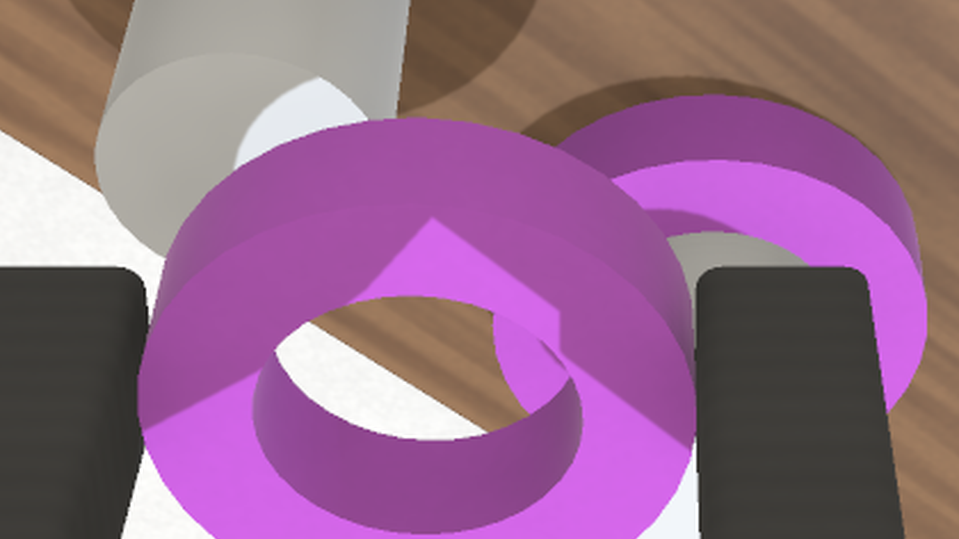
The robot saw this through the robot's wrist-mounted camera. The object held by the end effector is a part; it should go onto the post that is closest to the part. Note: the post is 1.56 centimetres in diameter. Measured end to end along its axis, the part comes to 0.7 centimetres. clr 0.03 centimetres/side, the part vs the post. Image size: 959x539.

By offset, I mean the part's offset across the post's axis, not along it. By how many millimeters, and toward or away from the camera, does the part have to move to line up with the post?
1.1 mm toward the camera.
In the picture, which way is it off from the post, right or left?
right
